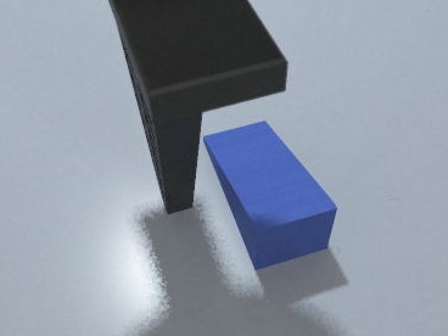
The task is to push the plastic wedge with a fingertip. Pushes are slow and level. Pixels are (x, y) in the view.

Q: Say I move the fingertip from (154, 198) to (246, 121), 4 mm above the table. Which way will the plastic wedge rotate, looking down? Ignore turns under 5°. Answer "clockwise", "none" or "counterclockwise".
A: clockwise
